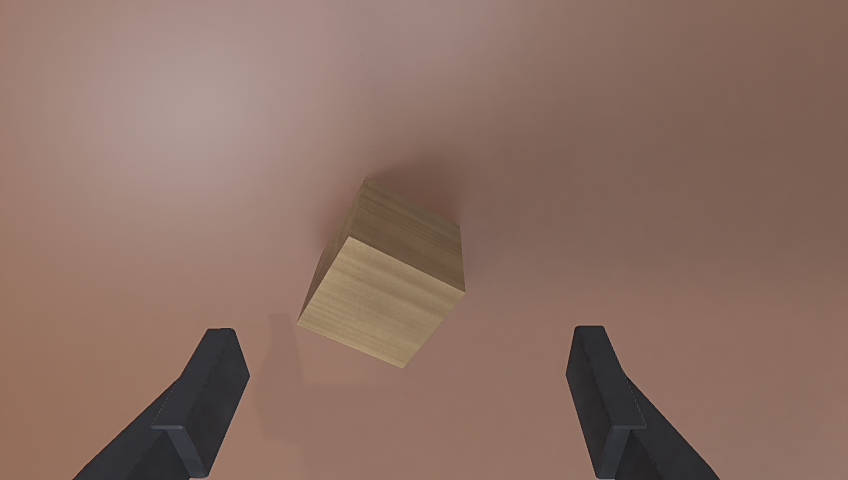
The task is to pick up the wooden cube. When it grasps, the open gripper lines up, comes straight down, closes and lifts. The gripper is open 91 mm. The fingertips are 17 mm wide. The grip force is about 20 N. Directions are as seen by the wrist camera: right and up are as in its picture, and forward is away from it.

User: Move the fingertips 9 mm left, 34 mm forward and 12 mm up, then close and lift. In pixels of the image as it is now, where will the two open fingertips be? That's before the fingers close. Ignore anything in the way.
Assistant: [253, 296] and [512, 294]

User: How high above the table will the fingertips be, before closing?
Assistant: 7 mm

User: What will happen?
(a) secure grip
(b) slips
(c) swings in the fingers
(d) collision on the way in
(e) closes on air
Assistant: b
